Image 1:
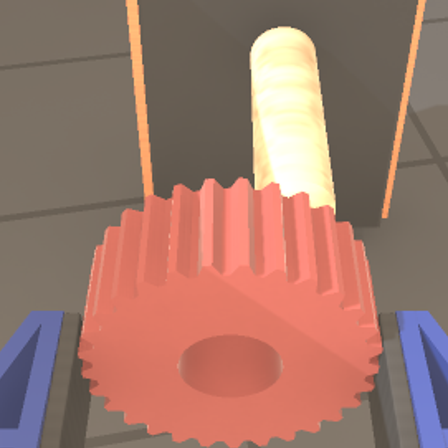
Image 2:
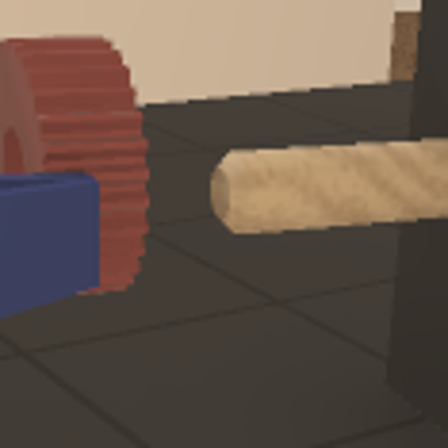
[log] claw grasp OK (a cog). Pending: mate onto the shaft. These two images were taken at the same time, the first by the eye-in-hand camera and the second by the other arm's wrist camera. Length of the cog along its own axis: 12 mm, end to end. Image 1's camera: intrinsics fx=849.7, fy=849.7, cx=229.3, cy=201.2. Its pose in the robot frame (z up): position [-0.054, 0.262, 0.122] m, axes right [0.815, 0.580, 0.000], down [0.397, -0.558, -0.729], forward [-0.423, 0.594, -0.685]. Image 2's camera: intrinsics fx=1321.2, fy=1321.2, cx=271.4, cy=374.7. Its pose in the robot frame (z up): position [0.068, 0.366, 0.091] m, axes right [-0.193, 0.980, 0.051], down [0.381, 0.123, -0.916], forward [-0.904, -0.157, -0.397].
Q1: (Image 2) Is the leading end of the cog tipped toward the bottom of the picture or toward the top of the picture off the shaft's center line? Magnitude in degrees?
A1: 0.0°
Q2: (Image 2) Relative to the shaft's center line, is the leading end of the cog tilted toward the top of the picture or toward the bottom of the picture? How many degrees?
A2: 0.0°
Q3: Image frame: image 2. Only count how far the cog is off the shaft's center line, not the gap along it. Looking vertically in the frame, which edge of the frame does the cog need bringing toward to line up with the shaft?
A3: The bottom edge
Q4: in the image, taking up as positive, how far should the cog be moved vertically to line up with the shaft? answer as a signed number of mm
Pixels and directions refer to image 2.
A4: -4.6 mm
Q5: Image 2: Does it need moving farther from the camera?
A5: No.
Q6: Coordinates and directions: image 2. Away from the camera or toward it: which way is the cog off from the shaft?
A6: away
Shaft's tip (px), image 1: (296, 221)
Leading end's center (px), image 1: (230, 280)
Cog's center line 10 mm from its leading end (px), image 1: (230, 350)
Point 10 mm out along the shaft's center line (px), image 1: (301, 279)
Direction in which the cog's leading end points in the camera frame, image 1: [0.00, -0.68, 0.73]
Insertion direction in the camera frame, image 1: [0.00, -0.68, 0.73]
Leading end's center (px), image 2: (108, 165)
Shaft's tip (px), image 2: (220, 194)
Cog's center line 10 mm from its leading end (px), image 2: (31, 170)
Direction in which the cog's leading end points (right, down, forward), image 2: [0.91, -0.12, 0.40]
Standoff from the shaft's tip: 12.2 mm
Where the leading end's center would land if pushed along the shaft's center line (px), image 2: (196, 160)
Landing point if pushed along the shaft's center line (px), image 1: (230, 208)
